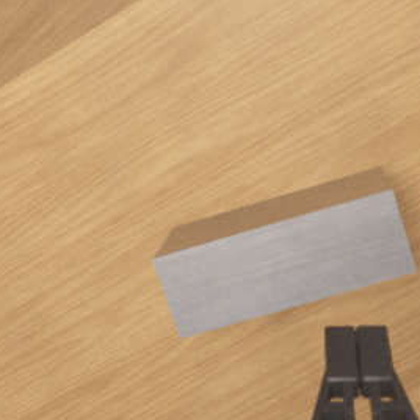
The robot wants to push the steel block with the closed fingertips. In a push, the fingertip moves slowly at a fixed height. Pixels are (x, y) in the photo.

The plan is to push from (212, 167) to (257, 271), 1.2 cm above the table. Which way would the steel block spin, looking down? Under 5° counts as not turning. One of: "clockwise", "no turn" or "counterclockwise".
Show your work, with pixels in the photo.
In the photo, it goes mostly down.
The center of mass is at (286, 247). Projected to the push's height, it's at (287, 242).
The push's line passes left of the center of mass.
Pushing down, left of the center of mass, turns it counterclockwise.
Answer: counterclockwise
